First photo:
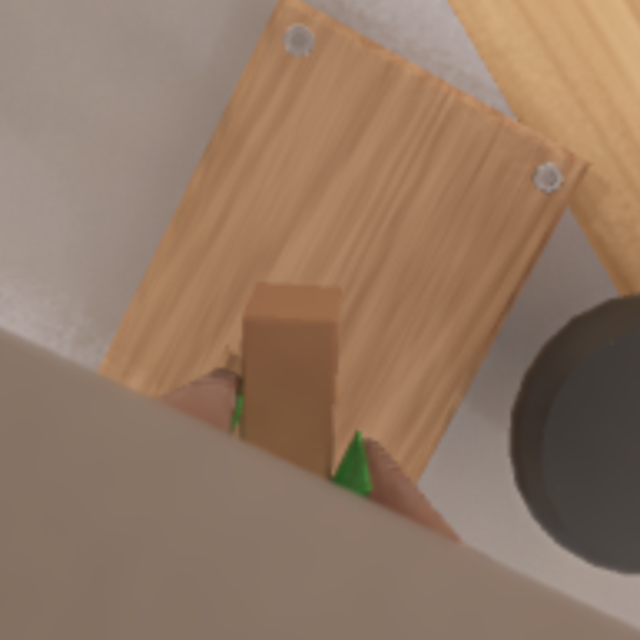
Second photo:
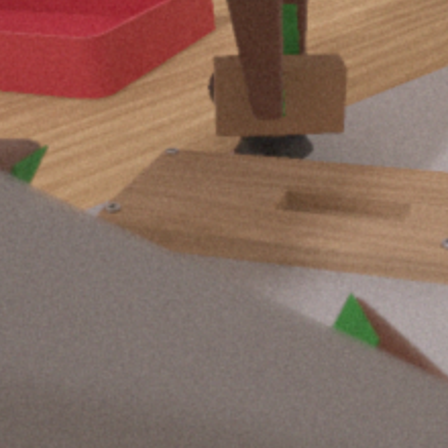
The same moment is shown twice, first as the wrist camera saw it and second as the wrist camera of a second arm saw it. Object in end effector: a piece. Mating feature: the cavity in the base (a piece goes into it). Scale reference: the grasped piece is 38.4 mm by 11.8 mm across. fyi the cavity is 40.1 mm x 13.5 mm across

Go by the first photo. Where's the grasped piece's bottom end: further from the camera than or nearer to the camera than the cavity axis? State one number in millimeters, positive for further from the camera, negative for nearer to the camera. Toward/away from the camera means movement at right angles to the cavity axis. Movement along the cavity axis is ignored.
-18.8
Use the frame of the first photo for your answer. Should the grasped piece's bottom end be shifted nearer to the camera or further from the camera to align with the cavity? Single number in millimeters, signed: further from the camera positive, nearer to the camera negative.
18.8
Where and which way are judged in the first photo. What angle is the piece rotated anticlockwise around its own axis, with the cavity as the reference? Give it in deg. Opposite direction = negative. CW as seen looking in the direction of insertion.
24
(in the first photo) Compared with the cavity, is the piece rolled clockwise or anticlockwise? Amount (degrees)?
Anticlockwise, 24 deg
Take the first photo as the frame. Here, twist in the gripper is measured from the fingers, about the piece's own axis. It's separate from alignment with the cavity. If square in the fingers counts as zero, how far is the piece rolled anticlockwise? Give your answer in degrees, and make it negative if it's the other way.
24
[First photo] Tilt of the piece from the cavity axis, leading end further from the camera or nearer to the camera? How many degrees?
Nearer, 4 deg
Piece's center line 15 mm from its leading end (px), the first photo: (287, 449)
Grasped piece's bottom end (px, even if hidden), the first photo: (294, 414)
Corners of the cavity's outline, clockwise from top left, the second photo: (286, 188), (410, 199), (402, 220), (273, 207)
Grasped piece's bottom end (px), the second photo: (278, 127)
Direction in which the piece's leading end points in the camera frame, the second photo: [-0.03, 0.87, 0.49]
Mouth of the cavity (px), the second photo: (341, 203)
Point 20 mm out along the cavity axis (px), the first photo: (201, 519)
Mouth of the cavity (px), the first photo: (213, 479)
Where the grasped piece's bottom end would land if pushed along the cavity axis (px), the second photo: (282, 190)
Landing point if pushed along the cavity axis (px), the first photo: (297, 381)
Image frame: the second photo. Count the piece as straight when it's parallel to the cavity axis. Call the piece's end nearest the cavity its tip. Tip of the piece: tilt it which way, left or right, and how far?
4° to the right
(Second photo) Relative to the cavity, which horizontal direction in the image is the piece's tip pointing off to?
Left
